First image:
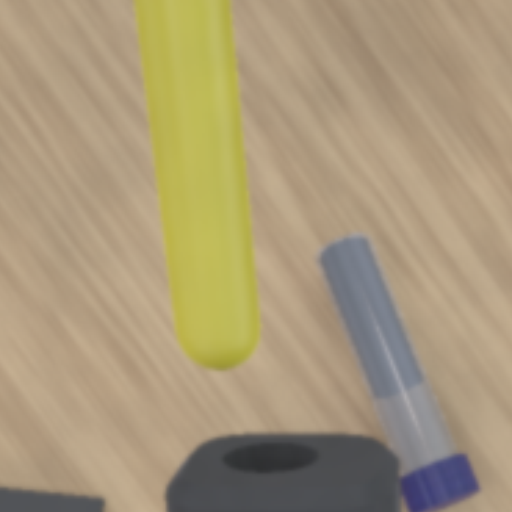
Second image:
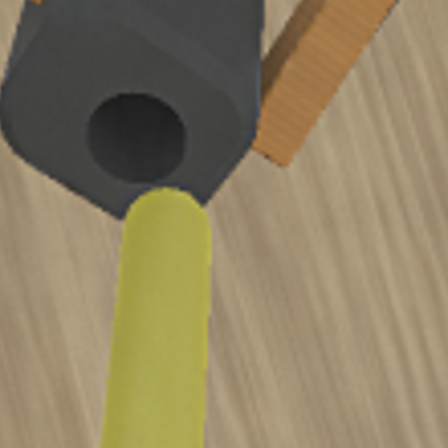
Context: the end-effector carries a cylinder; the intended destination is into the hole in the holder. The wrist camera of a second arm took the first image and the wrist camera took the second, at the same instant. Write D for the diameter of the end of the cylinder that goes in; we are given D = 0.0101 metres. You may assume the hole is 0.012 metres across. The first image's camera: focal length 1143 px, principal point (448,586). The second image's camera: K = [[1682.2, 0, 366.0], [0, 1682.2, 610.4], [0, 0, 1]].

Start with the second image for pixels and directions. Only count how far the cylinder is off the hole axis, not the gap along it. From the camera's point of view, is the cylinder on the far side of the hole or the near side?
The far side
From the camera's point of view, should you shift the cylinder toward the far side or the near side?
The near side
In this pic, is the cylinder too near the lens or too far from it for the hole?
Too far
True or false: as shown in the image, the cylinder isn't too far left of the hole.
True
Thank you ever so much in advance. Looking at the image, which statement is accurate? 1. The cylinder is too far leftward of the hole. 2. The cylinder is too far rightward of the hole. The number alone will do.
2
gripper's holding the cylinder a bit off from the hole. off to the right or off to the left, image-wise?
to the right
